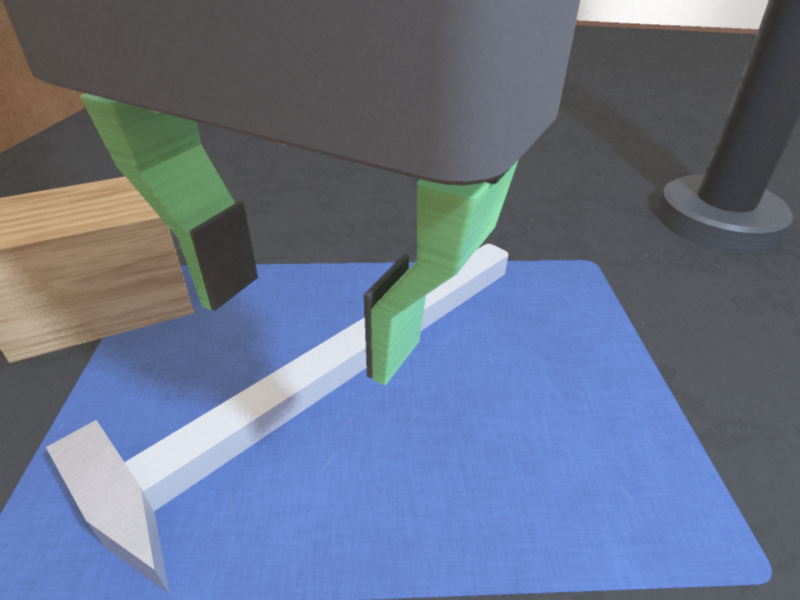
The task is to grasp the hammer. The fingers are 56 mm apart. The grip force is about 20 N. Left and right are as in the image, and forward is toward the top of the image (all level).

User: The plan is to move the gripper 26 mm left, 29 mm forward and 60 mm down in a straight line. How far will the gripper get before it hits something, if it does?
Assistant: All the way
